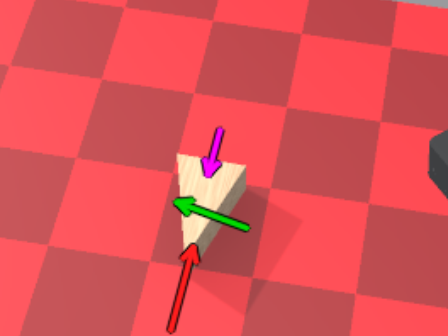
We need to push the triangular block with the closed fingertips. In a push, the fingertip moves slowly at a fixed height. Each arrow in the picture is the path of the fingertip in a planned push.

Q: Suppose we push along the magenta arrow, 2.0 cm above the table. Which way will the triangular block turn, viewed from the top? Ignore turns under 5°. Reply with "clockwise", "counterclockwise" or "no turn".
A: no turn

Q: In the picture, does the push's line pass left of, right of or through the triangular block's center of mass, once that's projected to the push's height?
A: Through it

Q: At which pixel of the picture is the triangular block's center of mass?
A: (203, 202)

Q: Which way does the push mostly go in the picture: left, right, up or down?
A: down

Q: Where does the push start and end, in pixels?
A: From (220, 130) to (208, 174)
